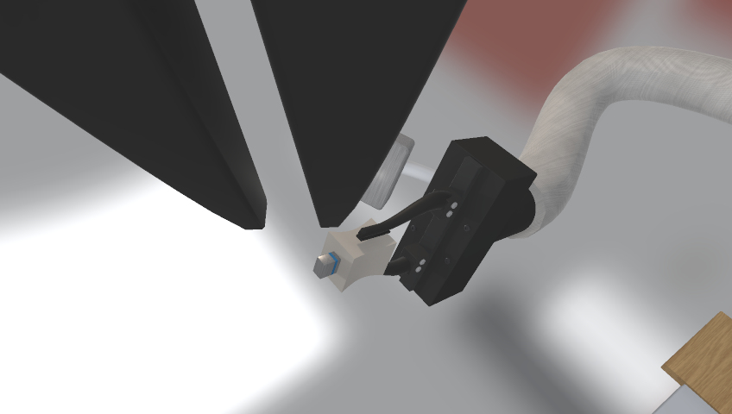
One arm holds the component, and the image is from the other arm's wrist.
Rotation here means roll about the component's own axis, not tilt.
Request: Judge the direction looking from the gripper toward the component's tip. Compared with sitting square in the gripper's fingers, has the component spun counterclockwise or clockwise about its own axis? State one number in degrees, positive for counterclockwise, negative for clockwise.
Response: -0.9
